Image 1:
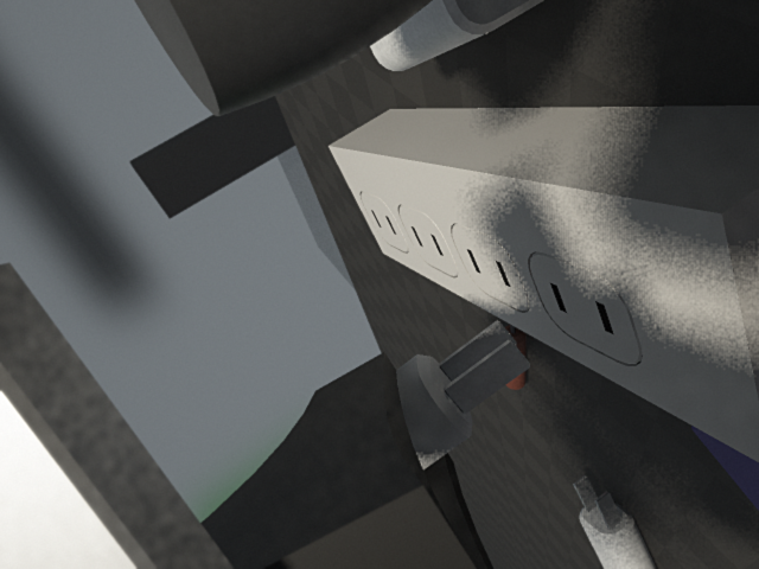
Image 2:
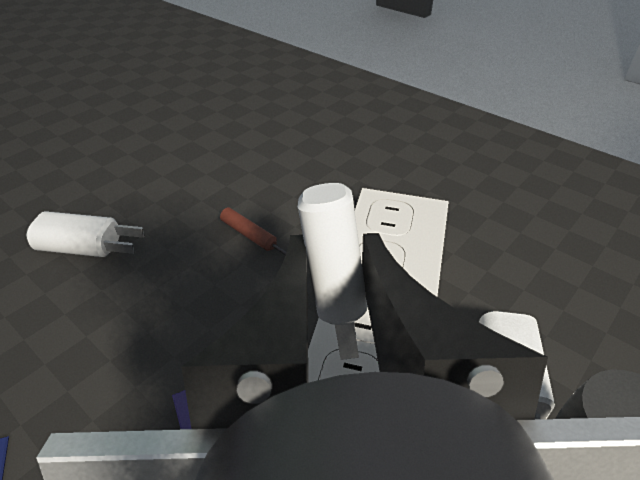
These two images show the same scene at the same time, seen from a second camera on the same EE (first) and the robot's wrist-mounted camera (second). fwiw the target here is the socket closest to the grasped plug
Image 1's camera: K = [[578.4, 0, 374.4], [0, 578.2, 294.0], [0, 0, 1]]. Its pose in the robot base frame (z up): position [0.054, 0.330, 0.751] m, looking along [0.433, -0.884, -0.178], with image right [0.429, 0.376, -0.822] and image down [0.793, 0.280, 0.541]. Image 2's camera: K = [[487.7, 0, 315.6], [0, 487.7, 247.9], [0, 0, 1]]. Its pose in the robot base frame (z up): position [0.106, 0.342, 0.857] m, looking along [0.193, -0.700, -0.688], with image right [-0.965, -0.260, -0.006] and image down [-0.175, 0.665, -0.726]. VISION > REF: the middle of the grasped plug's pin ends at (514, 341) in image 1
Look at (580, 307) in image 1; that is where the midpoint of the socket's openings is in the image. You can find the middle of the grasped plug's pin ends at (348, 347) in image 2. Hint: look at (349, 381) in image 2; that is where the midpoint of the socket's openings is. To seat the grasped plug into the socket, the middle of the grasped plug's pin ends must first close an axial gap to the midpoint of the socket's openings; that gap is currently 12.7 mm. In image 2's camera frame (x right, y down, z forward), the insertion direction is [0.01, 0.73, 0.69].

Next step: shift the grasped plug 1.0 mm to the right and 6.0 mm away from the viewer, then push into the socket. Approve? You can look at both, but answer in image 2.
No. That move goes the wrong way. Tilt the grasped plug's back end 10.8° to the right and 18.1° toward the viewer, pivoting on its tip. Twist it 16.6° clockwise, as seen from its back end. Shift the grasped plug 1.0 mm to the right and 6.0 mm toward the viewer. Then slide it straight in.
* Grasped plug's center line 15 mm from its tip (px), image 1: (453, 386)
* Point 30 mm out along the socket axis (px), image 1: (454, 397)
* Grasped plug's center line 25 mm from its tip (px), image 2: (338, 285)
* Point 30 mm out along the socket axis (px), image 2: (352, 330)
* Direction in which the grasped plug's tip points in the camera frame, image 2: [0.16, 0.90, 0.41]
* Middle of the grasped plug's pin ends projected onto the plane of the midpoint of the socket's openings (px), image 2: (347, 367)
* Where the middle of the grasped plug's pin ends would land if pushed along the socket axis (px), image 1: (563, 306)
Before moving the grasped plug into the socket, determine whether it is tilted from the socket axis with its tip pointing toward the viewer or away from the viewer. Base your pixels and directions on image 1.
Toward
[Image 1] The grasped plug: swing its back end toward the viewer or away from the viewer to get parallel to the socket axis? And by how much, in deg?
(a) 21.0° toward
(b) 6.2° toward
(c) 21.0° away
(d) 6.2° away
a
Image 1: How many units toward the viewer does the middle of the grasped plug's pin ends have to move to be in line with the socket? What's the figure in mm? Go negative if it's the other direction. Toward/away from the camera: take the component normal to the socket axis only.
+5.7
